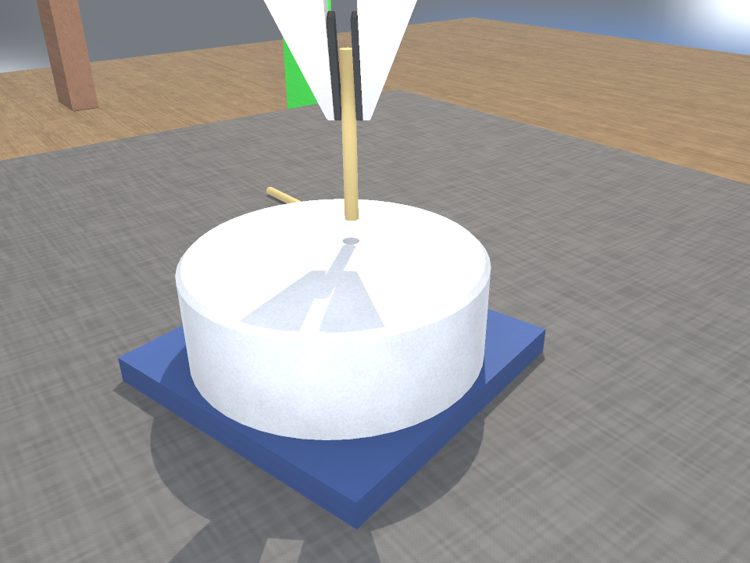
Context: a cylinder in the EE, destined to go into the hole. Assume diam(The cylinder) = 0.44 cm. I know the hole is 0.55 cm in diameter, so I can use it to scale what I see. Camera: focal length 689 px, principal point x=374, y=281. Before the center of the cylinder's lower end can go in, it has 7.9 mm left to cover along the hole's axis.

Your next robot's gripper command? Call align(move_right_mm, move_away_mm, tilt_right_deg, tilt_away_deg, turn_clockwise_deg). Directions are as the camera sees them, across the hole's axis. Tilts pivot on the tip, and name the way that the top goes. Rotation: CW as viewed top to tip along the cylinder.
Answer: align(-0.4, 0.0, 0, 0, 0)
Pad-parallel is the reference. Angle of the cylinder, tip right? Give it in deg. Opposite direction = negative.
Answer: 0
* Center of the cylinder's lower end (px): x=351, y=218
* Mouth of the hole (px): x=350, y=240
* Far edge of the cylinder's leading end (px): x=351, y=215
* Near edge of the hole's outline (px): x=351, y=244
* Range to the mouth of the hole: 22.4 cm
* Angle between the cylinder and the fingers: 20°
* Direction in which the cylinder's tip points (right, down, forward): [0.01, 0.89, 0.46]
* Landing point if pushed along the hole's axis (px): x=352, y=240
